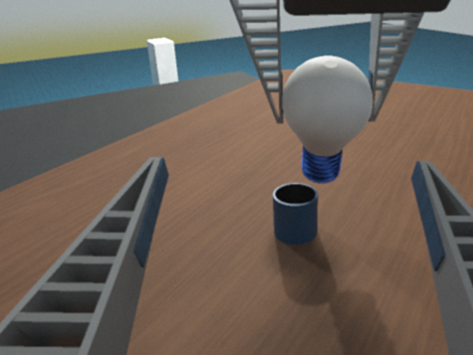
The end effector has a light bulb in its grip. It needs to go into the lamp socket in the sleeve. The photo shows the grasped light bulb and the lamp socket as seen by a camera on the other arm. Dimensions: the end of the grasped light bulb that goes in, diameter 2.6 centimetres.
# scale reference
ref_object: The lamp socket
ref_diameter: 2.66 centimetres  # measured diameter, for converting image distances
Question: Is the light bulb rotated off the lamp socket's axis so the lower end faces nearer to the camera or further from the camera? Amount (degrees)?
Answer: Further, 20.2°
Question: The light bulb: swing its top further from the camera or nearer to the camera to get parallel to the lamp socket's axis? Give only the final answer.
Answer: Further
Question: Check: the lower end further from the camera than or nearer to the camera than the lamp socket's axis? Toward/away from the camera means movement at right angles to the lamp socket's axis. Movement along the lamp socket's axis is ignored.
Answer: Further
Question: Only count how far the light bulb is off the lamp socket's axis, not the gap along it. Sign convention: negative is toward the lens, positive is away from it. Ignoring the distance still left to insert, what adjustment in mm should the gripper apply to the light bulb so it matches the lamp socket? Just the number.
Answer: -12.8
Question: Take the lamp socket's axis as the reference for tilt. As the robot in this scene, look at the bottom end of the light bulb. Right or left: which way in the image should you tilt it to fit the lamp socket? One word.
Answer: right
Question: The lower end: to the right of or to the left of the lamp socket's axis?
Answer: Right
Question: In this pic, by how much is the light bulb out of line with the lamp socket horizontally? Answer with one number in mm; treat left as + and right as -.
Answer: -16.5 mm
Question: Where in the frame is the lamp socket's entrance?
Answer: (295, 193)
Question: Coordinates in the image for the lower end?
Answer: (320, 170)
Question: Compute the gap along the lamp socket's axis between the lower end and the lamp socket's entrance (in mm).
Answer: 10.8 mm
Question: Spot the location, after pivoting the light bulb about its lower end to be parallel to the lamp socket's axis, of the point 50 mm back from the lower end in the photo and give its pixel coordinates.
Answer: (321, 97)
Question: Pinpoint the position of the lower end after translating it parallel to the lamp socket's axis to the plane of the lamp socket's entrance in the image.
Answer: (320, 184)
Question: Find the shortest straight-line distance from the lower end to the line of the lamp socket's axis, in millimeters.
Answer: 20.9 mm
